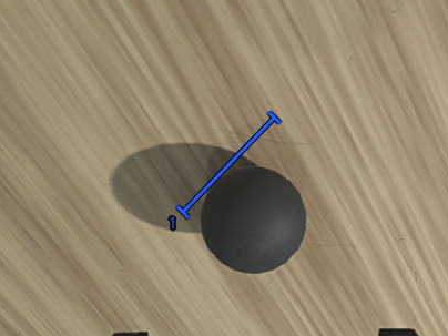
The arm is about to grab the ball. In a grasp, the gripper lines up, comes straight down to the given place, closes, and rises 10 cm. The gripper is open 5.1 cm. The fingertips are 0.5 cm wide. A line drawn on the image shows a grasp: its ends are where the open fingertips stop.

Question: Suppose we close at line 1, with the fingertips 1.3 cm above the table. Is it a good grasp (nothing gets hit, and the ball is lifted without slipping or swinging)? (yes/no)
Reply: no
